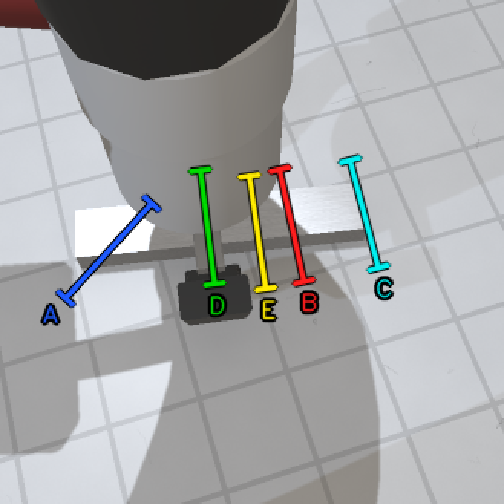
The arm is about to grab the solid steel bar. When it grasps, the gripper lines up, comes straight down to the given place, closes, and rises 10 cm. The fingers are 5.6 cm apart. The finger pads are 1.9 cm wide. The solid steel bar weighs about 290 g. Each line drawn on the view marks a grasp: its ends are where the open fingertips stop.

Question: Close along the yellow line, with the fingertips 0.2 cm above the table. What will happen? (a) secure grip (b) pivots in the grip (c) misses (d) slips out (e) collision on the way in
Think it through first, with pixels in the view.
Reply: Open fingertips: [249, 175] and [265, 288]
Way in: clear.
The fingers overlap it by 1.1 cm from their tips.
Width at the pads: 2.2 cm
Once gripped, the pads press on it head-on.
Weight: about 290 g
Center of mass: [220, 225], 1.6 cm horizontally from the middle of where it's gripped
The pads can hold that.
Answer: a
